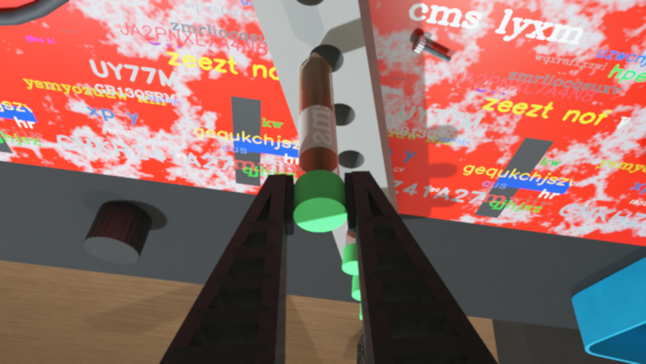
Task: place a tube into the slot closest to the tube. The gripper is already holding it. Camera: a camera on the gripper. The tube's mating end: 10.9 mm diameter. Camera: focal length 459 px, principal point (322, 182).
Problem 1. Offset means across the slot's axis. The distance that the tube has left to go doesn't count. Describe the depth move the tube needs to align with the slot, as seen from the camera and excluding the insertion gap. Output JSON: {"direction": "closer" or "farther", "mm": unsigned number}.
{"direction": "farther", "mm": 3.8}
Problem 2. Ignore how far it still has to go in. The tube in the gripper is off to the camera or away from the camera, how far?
To the camera, 3.8 mm.
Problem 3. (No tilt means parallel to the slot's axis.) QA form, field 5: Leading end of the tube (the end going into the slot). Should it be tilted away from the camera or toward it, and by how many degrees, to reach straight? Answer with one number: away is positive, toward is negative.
-6°
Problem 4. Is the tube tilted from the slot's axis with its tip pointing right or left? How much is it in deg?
left, 6°
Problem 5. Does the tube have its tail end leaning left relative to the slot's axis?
no
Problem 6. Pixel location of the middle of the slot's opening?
(326, 59)
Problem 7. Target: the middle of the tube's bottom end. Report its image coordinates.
(315, 55)
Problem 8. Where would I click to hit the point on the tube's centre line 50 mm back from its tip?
(318, 151)
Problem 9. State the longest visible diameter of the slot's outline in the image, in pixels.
35 px
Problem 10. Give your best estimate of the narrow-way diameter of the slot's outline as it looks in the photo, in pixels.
29 px
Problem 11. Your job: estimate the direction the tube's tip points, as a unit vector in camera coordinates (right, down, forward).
[-0.03, -0.72, 0.69]
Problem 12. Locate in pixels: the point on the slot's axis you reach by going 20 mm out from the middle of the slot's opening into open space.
(322, 95)
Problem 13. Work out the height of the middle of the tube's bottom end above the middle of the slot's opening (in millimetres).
4.2 mm
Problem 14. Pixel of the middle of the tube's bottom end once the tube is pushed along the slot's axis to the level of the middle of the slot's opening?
(316, 48)
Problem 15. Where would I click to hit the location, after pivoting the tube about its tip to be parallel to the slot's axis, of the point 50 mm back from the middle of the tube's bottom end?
(299, 162)
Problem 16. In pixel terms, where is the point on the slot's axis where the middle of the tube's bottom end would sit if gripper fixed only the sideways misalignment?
(325, 66)
